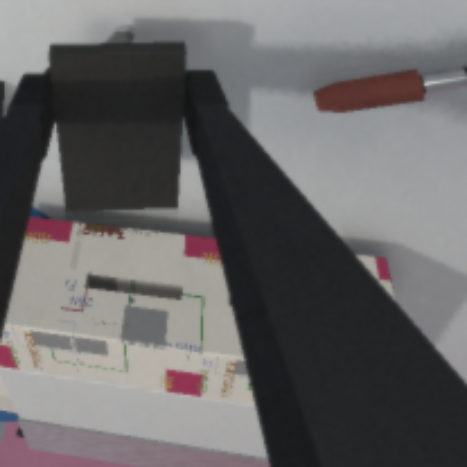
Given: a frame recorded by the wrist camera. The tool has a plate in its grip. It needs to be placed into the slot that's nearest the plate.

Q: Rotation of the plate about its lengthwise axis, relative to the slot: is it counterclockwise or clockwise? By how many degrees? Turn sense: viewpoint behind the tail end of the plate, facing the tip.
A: 9 deg counterclockwise
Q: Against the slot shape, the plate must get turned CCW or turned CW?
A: CW
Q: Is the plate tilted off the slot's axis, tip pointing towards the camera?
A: Yes
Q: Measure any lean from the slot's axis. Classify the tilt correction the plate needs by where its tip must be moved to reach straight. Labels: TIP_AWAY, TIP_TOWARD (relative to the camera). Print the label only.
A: TIP_AWAY
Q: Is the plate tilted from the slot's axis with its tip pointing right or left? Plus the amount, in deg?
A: 1 deg left
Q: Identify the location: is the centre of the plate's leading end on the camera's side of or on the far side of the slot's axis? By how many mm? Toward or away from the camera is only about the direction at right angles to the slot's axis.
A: 3 mm to the far side
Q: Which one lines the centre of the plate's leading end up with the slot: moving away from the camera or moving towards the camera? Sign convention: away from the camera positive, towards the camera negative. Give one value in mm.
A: -3
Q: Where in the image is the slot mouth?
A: (133, 286)
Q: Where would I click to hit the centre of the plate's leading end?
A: (121, 203)
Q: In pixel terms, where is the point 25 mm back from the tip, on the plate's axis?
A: (120, 152)
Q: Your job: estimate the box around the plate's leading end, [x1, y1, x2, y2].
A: [65, 196, 178, 211]
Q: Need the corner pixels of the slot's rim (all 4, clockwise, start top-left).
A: (87, 274), (182, 286), (181, 300), (84, 287)
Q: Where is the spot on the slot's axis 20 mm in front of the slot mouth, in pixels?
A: (132, 261)
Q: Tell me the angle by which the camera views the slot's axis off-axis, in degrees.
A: 25
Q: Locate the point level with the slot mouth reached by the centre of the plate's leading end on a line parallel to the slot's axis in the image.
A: (126, 279)
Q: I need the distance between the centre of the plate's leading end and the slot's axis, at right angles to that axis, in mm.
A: 4
